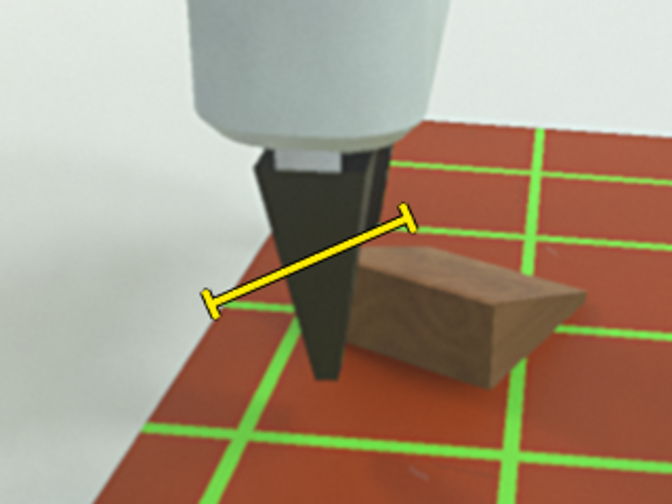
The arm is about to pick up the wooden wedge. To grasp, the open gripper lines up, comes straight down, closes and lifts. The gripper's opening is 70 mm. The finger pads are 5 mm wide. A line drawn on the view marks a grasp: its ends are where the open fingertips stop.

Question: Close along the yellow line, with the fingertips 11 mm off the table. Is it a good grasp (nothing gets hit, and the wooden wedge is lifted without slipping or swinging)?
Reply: No
